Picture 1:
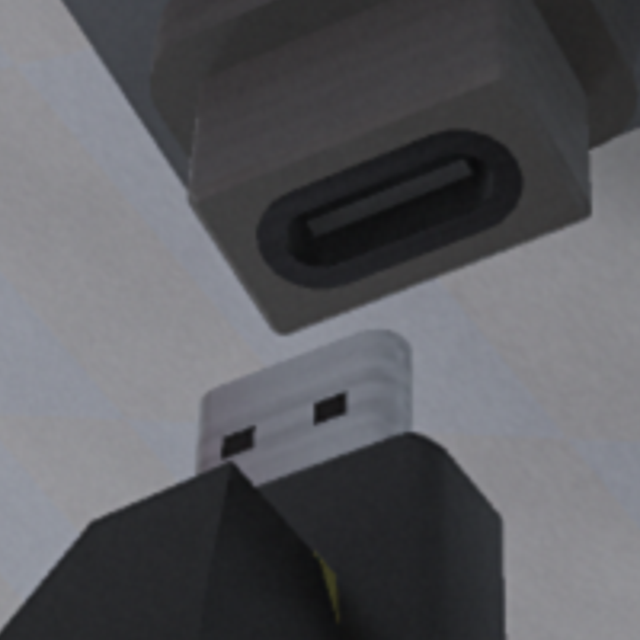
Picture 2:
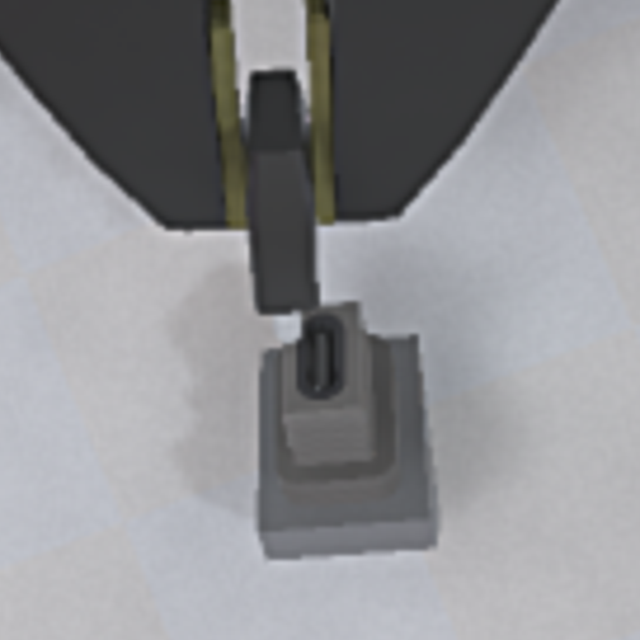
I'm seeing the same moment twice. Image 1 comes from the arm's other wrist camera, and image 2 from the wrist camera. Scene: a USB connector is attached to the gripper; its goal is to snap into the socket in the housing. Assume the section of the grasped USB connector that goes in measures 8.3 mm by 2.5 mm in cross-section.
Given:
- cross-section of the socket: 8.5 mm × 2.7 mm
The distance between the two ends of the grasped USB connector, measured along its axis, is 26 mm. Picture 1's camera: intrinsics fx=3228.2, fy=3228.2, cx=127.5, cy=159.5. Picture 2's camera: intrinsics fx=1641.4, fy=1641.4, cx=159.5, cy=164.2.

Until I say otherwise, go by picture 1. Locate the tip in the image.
[305, 376]

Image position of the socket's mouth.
[388, 210]

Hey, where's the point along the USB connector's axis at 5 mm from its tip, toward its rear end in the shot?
[301, 484]

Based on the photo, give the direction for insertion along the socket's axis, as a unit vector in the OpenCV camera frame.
[0.08, -0.57, 0.82]

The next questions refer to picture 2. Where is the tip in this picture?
[286, 306]

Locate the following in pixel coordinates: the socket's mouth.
[320, 356]

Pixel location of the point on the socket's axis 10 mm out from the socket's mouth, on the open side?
[303, 288]

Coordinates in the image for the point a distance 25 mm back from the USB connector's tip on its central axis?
[275, 117]

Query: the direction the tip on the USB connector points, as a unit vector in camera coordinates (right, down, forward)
[0.09, 0.67, 0.74]

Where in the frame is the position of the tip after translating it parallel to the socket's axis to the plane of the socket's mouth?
[305, 376]

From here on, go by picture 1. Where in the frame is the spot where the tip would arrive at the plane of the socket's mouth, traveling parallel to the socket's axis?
[316, 203]

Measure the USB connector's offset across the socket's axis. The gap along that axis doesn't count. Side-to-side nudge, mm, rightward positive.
2.7 mm

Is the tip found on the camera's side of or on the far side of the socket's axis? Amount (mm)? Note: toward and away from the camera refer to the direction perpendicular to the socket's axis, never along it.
camera's side, 0.1 mm

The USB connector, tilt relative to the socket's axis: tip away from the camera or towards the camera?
towards

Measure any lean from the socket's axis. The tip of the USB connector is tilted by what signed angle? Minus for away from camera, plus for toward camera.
+9°

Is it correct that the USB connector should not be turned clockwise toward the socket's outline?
No

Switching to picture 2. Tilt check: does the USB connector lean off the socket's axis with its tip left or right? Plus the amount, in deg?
left, 7 degrees

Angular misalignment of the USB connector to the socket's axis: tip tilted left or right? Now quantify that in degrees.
left, 7 degrees
